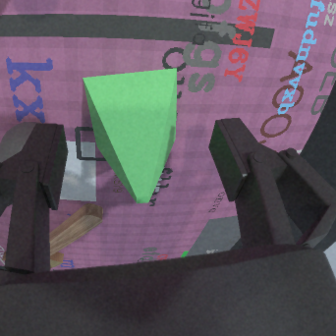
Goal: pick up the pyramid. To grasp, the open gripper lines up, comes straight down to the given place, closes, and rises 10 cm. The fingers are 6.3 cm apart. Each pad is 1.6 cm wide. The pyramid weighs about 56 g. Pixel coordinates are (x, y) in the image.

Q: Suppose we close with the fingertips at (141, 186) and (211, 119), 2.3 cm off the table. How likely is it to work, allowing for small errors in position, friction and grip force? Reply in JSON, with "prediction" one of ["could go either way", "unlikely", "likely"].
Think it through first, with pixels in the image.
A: Way in: clear.
The fingers overlap it by 0.9 cm from their tips.
They meet a corner or a slope.
That's too steep for friction to hold.
Answer: {"prediction": "unlikely"}
